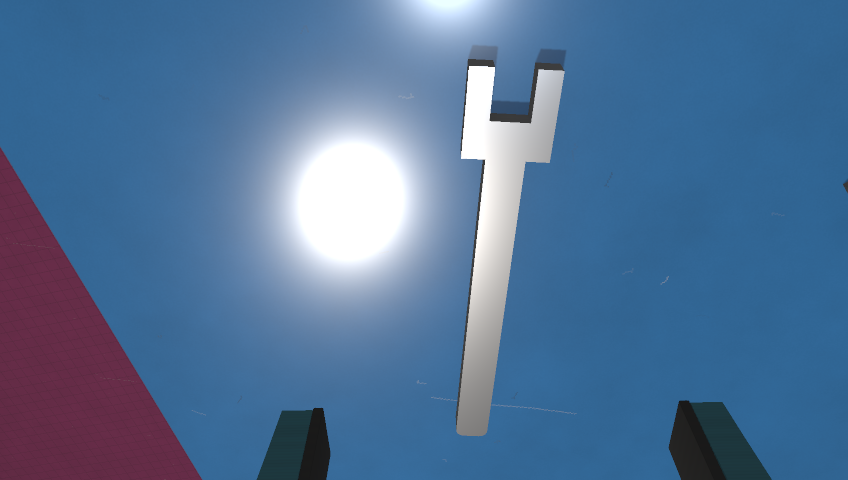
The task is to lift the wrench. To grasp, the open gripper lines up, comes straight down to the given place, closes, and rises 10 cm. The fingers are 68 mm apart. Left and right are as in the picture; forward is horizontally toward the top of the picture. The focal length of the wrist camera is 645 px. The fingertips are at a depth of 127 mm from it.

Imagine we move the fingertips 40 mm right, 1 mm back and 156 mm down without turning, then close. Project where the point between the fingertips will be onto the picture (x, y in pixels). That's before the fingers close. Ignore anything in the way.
(562, 137)

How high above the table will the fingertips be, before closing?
2 mm

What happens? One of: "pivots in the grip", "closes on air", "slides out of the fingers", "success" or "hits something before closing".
hits something before closing
